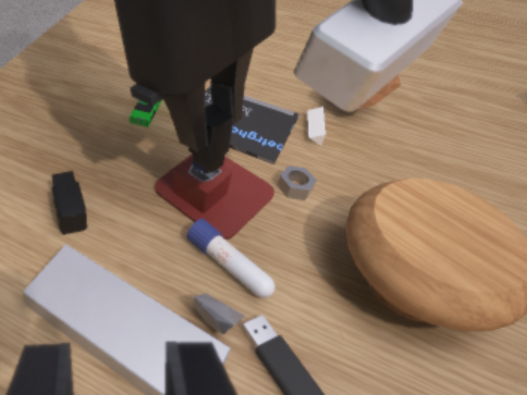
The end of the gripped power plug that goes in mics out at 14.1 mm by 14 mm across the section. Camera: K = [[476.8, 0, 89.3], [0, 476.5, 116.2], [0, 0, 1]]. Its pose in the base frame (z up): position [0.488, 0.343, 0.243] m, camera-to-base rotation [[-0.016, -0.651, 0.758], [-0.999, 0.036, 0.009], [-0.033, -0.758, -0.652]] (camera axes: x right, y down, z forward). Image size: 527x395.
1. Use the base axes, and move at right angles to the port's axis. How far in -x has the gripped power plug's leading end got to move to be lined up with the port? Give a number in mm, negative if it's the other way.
-4.6

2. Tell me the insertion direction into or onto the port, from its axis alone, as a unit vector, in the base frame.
[0.00, 0.00, -1.00]

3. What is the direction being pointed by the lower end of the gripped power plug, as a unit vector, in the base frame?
[-0.08, -0.01, -1.00]

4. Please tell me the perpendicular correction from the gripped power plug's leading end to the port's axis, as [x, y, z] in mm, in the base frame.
[4.6, -0.5, 0.0]

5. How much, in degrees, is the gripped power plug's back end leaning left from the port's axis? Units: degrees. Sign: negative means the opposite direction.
2

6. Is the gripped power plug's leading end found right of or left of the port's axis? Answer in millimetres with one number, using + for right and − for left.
1.0

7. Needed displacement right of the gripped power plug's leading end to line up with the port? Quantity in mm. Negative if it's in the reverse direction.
-1.0

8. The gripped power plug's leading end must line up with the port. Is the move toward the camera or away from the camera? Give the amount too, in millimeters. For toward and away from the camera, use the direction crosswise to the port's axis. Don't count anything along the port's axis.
away, 4.5 mm

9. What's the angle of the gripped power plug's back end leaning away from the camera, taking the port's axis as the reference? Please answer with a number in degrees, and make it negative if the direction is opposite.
4

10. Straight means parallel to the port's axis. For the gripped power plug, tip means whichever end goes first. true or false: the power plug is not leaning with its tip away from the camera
true

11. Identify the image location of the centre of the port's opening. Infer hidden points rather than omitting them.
[203, 170]

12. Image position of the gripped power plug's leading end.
[206, 164]

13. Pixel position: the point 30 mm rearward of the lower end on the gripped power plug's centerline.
[211, 124]

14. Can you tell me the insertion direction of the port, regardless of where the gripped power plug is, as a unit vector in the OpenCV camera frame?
[0.03, 0.76, 0.65]

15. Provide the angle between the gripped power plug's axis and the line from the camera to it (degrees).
49 degrees

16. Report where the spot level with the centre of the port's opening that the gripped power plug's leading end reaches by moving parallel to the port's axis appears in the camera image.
[204, 176]

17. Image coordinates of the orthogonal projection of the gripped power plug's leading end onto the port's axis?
[205, 159]
